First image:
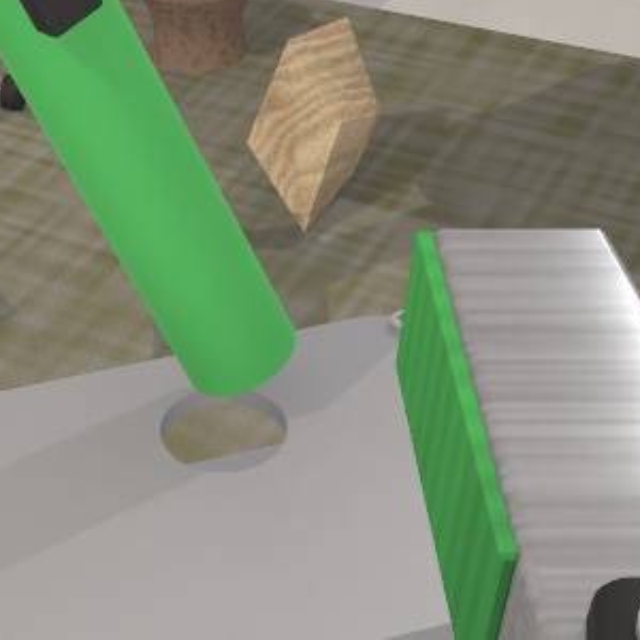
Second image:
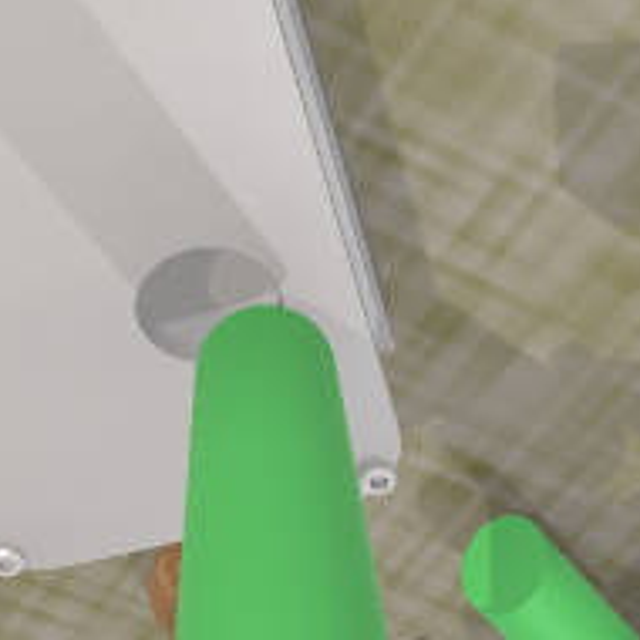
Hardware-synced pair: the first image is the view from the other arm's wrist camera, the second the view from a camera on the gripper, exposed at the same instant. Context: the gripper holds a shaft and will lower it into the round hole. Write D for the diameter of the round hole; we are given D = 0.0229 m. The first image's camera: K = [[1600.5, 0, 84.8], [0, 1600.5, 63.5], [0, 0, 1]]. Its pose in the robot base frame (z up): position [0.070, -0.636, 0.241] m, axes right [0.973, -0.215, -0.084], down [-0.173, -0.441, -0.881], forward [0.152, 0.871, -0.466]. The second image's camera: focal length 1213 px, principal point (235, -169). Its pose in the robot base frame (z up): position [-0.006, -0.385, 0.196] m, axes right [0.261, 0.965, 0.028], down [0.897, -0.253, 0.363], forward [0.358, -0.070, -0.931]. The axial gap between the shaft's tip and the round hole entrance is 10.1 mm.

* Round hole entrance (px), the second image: (209, 306)
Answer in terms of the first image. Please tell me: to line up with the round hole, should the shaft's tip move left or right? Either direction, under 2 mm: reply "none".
Left
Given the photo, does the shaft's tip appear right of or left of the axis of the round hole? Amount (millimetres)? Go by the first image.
Right, 4 mm
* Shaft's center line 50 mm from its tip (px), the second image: (277, 585)
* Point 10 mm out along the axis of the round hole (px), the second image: (209, 356)
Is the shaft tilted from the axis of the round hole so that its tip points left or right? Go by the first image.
Right
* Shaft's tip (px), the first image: (241, 353)
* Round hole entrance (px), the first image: (223, 428)
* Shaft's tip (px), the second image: (266, 375)
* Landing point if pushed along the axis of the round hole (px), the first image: (243, 397)
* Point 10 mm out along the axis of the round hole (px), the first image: (221, 384)
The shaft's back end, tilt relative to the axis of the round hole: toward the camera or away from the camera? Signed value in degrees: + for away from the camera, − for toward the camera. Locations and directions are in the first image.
-2
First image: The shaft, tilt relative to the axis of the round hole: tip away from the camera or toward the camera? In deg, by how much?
Away, 2°
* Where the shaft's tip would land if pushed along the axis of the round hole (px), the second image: (262, 325)
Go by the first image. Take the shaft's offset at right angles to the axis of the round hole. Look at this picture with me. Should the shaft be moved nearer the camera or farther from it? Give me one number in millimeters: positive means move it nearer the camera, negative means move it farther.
+8 mm
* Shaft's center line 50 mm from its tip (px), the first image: (122, 140)
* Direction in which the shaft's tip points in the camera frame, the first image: [0.44, 0.79, 0.43]
